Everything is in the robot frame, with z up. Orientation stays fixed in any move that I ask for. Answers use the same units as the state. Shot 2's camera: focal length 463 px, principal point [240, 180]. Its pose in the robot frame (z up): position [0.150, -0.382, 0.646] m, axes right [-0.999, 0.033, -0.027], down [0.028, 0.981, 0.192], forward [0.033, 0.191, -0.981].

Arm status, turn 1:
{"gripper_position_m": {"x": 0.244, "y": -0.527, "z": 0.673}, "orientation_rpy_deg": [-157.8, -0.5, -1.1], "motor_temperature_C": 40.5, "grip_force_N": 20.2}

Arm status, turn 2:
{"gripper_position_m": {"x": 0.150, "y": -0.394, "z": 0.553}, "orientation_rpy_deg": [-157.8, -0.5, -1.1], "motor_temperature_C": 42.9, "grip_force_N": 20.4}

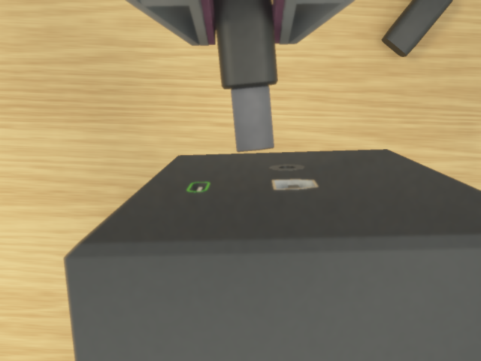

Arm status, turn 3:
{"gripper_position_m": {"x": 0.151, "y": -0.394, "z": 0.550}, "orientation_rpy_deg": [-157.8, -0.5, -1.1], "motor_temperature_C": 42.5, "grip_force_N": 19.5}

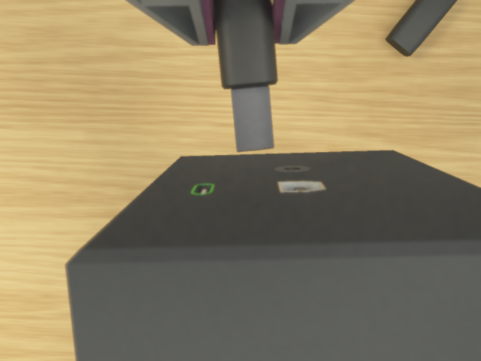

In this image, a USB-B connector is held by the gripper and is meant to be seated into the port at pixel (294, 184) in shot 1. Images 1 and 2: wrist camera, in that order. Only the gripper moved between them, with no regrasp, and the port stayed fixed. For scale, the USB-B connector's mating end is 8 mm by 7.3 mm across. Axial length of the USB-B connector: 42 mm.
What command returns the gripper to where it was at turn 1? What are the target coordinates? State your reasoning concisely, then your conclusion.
Now at {"x": 0.151, "y": -0.394, "z": 0.550}
Move by {"x": 0.093, "y": -0.133, "z": 0.123}
x: 0.151 + 0.093 = 0.244
y: -0.394 - 0.133 = -0.527
z: 0.550 + 0.123 = 0.673
Answer: {"x": 0.244, "y": -0.527, "z": 0.673}
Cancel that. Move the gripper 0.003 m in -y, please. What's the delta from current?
{"x": 0.000, "y": -0.003, "z": 0.000}
